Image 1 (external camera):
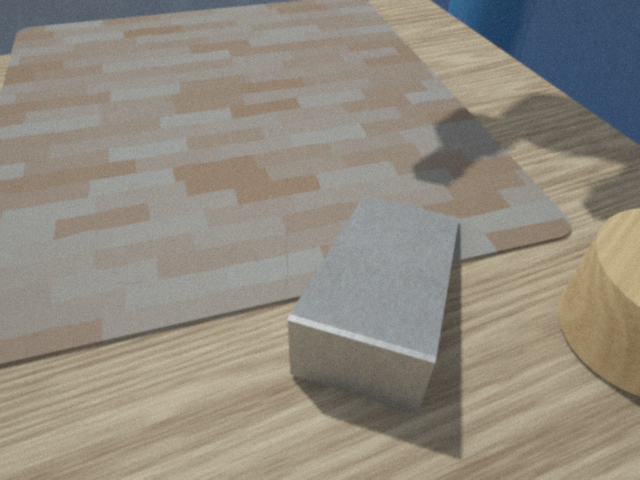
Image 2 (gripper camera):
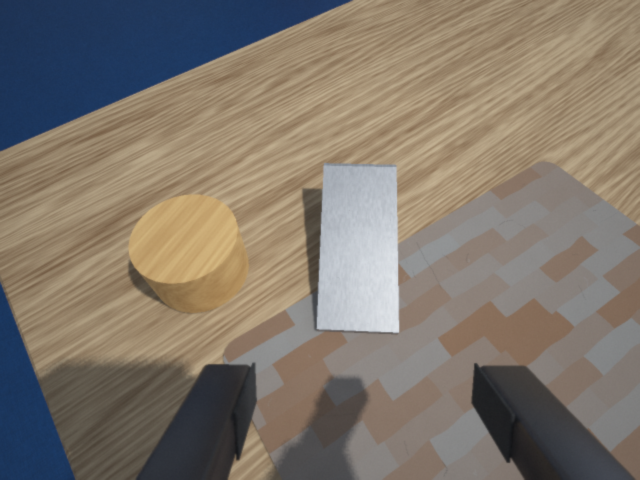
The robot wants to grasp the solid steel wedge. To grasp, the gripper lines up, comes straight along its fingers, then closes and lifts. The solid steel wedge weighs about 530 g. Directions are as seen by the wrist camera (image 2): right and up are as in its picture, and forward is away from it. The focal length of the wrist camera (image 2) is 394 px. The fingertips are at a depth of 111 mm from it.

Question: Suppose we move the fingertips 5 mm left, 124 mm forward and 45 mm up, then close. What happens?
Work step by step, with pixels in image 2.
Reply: Open fingertips: (281, 231) and (383, 231)
Their height above the table: 7 mm
Way in: a finger hits the solid steel wedge at (389, 248).
Answer: A finger hits the solid steel wedge on the way in.

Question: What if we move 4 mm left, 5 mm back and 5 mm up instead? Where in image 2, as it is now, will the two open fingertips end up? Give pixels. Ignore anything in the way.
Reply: (236, 369) and (463, 370)

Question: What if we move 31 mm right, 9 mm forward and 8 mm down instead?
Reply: (362, 396) and (562, 397)

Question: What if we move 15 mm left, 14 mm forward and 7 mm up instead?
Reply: (216, 343) and (409, 343)
